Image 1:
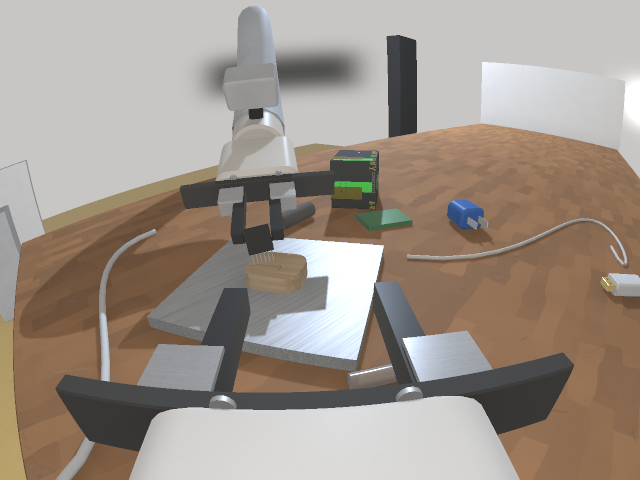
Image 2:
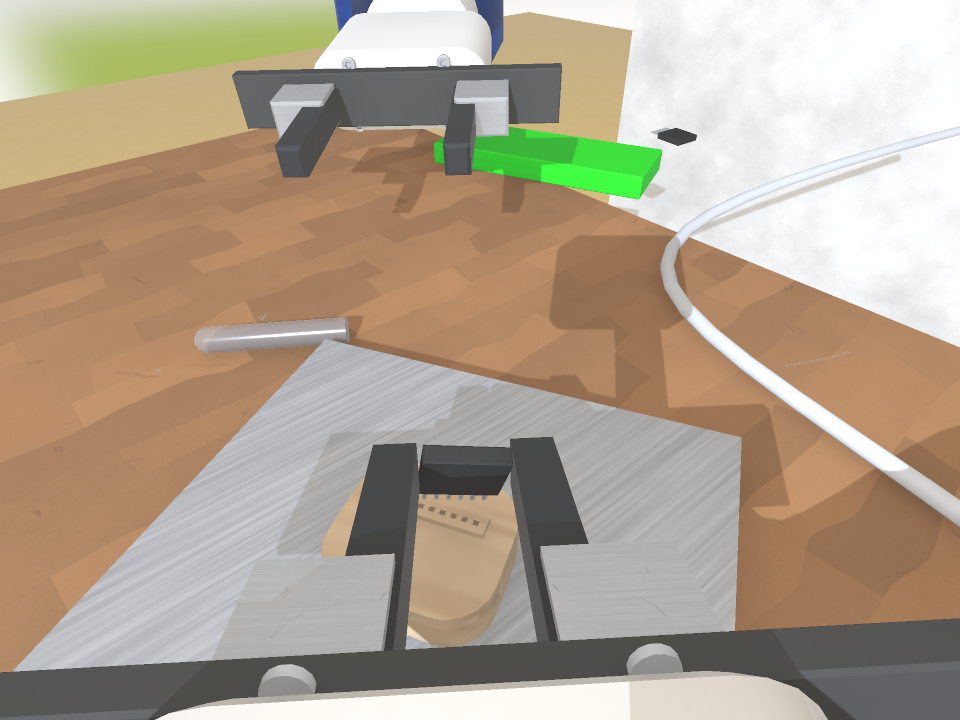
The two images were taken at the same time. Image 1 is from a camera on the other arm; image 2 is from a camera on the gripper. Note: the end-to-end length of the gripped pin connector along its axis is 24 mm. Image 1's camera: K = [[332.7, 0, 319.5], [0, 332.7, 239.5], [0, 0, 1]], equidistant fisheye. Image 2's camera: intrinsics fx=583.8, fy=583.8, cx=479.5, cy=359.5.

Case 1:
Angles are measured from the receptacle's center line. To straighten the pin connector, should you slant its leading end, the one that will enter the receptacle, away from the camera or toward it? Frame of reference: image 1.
away
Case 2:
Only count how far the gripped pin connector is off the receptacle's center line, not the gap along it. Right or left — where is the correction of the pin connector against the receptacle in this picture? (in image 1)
Right
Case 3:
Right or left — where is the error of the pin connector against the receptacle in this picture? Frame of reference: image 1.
Left
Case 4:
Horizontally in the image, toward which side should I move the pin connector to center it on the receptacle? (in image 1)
The right.
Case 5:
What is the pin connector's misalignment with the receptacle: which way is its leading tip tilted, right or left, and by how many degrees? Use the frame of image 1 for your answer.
Right, 7 degrees
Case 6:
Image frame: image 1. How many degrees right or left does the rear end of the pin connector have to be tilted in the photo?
7° right.
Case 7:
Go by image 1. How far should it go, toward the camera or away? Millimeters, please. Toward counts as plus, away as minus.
-1.7 mm
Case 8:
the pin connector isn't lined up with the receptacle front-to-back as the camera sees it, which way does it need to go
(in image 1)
back, away from the camera
